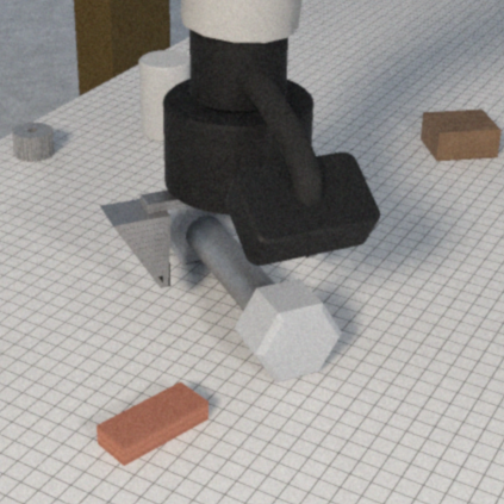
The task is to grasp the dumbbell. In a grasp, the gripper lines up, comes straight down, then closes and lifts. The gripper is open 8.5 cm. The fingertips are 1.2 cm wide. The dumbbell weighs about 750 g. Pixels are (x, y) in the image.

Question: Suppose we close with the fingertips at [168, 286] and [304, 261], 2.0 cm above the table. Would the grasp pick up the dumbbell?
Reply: Yes
